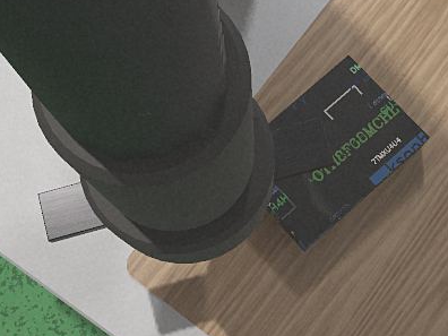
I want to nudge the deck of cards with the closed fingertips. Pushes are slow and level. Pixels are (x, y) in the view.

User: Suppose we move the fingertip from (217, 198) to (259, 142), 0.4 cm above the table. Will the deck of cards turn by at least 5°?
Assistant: Yes.
